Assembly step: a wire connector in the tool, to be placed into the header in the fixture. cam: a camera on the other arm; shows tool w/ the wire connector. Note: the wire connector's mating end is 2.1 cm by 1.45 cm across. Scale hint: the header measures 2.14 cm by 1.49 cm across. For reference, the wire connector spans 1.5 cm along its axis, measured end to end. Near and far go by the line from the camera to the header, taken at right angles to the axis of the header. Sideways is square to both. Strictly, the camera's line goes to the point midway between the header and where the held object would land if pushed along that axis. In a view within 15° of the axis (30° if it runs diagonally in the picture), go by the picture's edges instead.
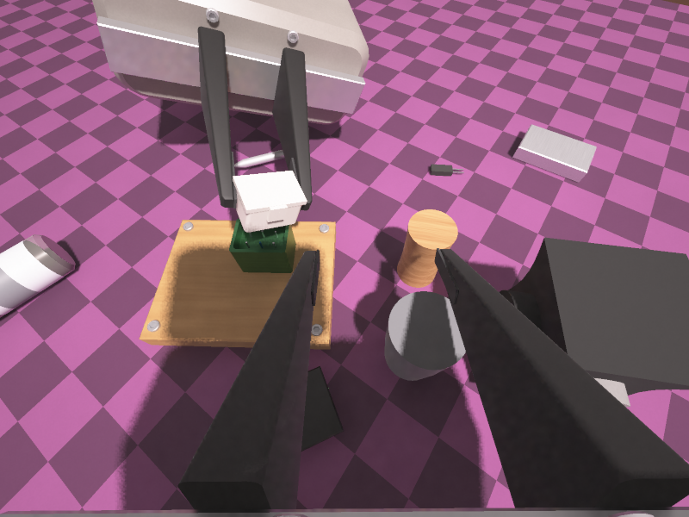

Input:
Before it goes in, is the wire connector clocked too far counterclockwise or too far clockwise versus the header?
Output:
counterclockwise
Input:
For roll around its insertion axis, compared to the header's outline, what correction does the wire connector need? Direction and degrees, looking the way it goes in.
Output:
Clockwise 28°
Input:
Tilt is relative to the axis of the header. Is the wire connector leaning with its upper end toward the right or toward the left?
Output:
Its upper end is leaning toward the right.
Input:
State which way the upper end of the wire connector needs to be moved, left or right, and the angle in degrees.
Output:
Left, 19 degrees
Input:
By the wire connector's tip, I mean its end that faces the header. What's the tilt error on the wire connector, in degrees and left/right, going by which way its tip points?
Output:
19° left
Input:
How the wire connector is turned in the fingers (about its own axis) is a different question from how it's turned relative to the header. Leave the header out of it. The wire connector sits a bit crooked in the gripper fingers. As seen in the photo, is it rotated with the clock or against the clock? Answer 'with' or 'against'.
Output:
against
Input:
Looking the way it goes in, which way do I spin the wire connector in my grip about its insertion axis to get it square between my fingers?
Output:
Clockwise
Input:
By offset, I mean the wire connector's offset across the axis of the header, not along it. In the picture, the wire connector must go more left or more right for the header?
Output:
More left
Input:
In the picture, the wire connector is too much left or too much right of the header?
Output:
Too much right
